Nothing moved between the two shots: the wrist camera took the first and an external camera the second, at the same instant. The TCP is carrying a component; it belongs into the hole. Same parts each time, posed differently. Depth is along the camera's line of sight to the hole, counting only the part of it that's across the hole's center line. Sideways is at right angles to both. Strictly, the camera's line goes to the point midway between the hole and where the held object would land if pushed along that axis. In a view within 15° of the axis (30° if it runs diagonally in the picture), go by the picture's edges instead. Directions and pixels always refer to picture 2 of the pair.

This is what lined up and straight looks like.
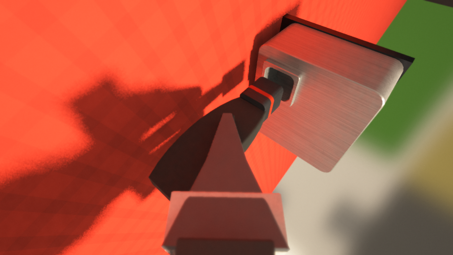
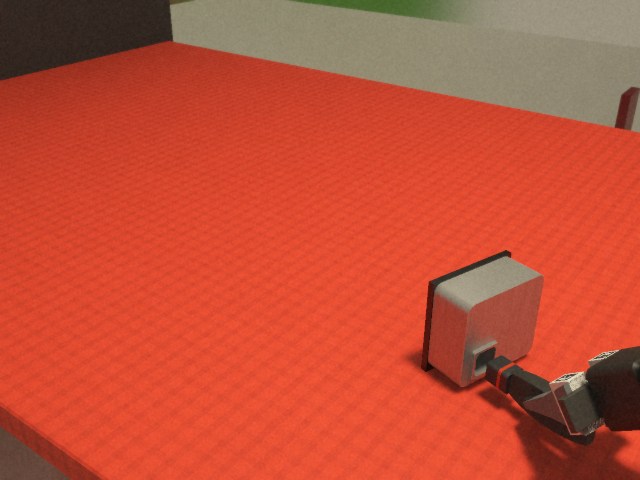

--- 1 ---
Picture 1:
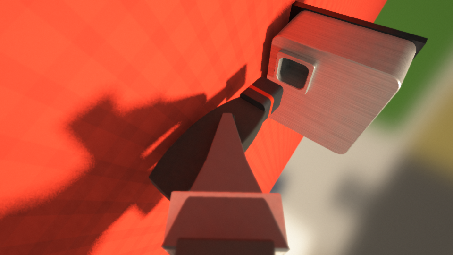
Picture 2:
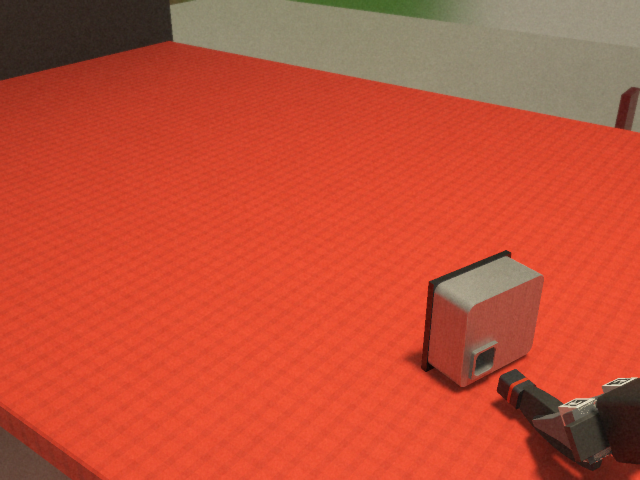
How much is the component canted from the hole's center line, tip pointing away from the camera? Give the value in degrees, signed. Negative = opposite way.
+1

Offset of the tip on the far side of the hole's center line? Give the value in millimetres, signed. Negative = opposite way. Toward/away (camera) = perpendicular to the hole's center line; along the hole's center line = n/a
+2.8

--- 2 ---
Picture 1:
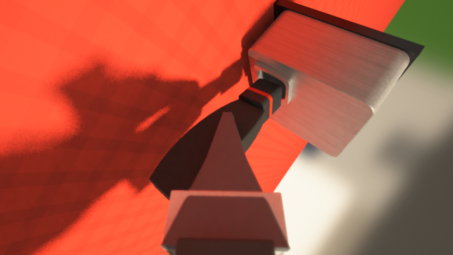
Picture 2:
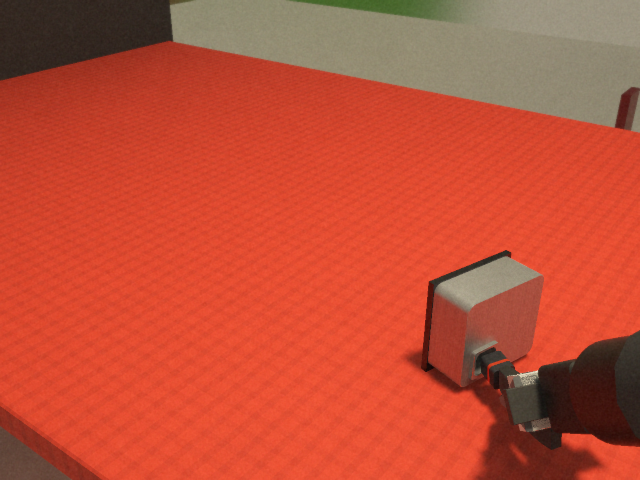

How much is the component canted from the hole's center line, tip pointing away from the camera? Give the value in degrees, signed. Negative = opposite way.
+14

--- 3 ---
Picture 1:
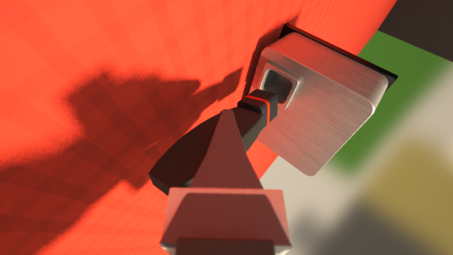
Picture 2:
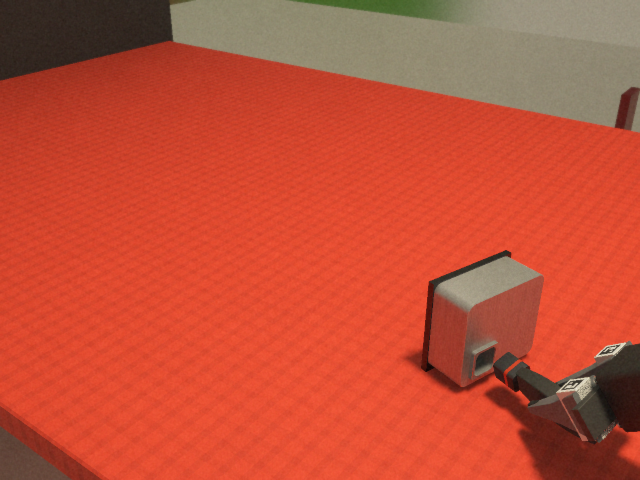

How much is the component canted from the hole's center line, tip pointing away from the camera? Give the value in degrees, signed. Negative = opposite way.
+2

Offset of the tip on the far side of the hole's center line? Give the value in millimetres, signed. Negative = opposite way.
+3.0
